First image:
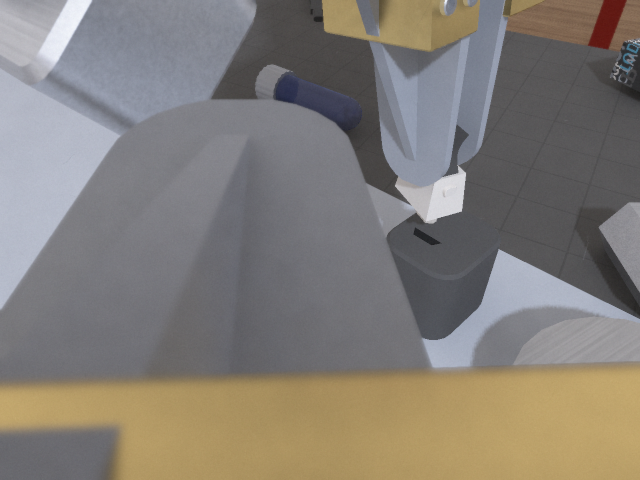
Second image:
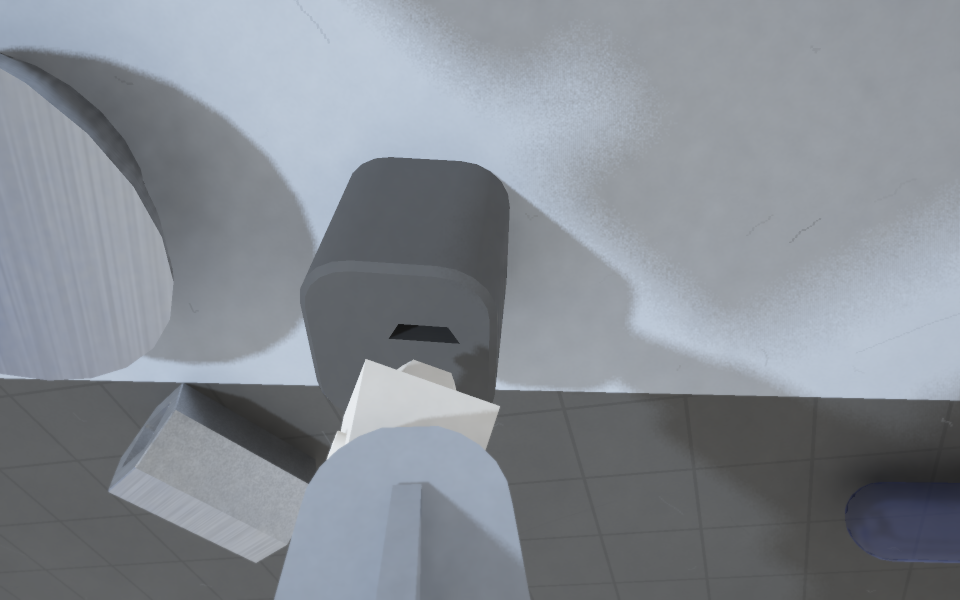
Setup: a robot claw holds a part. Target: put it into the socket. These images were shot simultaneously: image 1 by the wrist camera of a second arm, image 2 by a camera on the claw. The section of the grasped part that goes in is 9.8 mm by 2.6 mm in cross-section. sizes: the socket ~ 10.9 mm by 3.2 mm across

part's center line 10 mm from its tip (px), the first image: (429, 191)
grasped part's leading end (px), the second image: (430, 370)
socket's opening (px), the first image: (425, 237)

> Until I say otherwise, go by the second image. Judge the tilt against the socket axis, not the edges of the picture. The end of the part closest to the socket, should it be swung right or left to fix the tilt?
It should be swung left.

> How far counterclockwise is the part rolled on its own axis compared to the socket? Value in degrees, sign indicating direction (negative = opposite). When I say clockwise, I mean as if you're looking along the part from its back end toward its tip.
-20

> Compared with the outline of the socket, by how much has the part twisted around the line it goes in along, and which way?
Clockwise, 20°.
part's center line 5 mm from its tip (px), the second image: (423, 397)
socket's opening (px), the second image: (423, 333)
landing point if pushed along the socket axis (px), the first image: (420, 234)
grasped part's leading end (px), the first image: (423, 216)
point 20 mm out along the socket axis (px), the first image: (434, 187)
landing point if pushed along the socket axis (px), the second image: (437, 334)
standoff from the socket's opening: 7 mm
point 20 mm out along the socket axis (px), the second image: (399, 441)

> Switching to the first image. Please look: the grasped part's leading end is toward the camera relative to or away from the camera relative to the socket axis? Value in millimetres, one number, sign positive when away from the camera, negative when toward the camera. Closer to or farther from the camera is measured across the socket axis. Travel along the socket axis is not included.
+1

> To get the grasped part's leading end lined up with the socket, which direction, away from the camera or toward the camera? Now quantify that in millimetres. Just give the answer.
toward, 1 mm
